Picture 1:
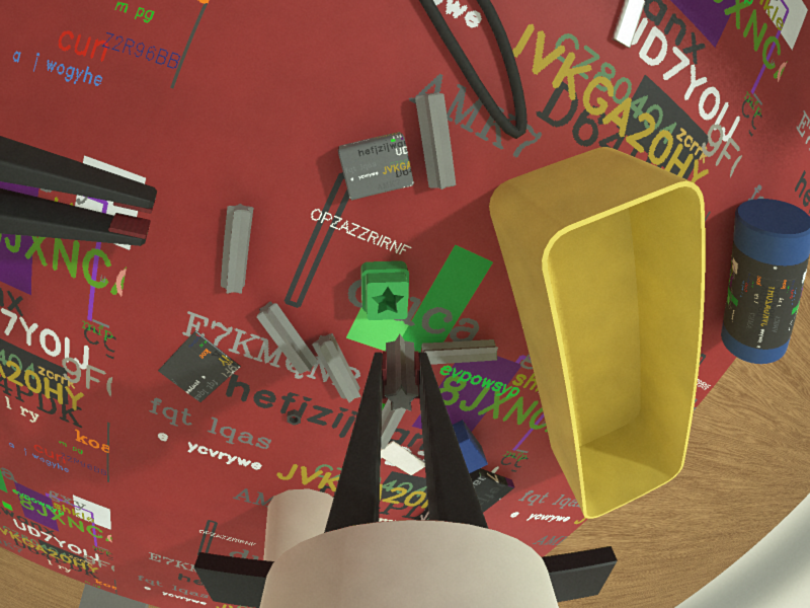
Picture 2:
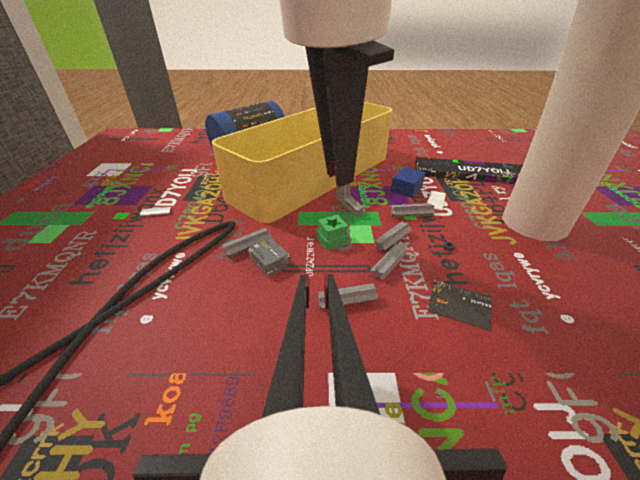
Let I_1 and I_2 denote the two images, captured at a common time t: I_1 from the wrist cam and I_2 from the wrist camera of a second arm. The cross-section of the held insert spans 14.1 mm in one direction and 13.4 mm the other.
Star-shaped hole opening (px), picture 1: x=387, y=301
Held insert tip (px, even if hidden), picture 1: x=399, y=345
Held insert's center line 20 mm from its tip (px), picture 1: x=400, y=365
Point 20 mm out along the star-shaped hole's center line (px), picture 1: x=391, y=321
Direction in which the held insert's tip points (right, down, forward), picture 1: [-0.02, -0.38, 0.93]
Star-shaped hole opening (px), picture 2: x=332, y=222
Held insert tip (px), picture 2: x=343, y=197
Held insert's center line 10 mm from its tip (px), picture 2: x=342, y=189
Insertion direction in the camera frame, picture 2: [0.00, 0.79, 0.62]
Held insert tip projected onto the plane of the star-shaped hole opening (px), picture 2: x=342, y=217
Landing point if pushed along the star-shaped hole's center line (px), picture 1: x=394, y=321

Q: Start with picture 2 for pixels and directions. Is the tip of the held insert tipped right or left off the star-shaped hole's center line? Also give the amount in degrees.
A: 3° right

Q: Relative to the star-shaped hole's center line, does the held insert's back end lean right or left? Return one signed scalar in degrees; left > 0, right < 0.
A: 3

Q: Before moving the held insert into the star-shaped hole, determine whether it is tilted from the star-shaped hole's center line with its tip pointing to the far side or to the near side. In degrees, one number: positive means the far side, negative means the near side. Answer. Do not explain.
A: 10

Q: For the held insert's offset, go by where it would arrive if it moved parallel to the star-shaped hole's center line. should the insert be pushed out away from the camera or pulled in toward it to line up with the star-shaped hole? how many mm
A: pulled in toward the camera, 9.5 mm
